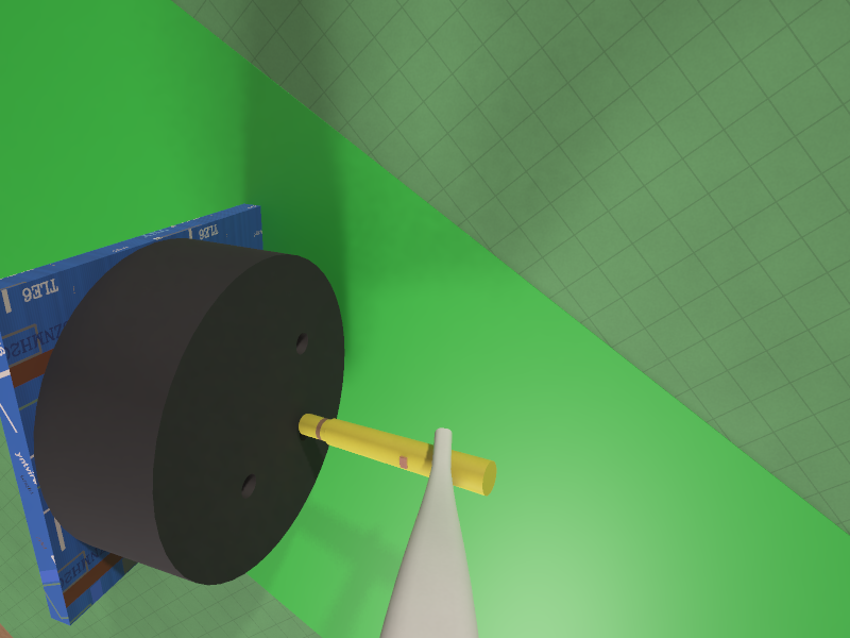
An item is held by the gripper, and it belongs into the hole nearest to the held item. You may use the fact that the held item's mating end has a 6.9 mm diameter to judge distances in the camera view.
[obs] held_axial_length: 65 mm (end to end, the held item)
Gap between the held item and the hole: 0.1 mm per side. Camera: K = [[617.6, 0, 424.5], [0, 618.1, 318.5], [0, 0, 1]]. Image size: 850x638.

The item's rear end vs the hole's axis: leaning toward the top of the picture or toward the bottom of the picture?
Down
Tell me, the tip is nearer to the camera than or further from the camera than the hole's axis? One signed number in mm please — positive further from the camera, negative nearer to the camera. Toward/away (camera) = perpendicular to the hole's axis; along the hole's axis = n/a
-5.8
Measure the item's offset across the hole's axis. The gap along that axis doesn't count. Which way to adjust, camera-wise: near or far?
Far.
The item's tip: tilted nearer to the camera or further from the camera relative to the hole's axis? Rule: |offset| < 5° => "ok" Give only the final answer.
Further
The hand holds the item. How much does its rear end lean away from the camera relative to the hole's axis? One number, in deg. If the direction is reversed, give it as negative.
-12.9
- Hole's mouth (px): (305, 430)
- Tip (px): (305, 423)
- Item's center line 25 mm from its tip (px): (368, 442)
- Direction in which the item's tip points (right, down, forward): [-0.85, -0.14, 0.50]
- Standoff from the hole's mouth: 2.3 mm
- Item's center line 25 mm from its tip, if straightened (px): (376, 441)
